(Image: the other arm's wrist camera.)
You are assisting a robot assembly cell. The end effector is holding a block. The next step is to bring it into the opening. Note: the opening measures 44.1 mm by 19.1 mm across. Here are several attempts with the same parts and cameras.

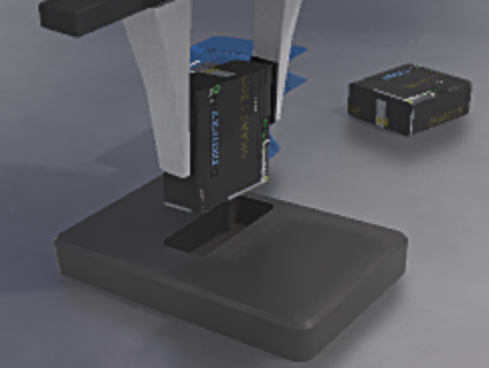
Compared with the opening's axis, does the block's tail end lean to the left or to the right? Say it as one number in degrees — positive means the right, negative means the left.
3

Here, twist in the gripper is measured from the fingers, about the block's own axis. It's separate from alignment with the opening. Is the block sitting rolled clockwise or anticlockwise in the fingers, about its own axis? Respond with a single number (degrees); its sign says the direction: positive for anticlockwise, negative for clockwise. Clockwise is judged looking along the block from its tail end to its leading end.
0

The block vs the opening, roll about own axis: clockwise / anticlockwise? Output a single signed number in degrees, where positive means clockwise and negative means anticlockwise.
0
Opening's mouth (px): [219, 223]
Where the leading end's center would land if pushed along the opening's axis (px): [219, 223]
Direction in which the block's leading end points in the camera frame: [0.01, 0.83, 0.56]

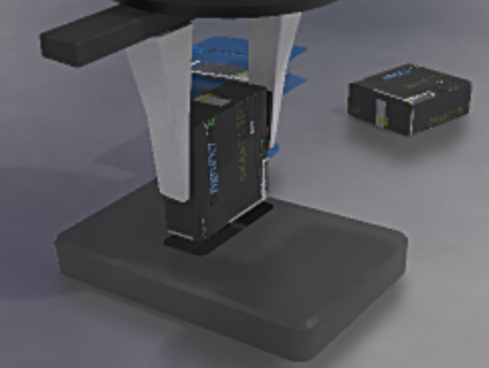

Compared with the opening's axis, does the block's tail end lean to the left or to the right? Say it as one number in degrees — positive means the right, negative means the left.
0

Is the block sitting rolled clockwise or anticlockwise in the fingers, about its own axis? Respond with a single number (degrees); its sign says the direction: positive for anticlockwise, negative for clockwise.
0

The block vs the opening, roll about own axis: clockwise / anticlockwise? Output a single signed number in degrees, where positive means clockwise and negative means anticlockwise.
0
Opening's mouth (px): [219, 223]
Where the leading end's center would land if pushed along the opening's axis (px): [219, 223]
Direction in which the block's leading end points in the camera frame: [0.07, 0.78, 0.62]
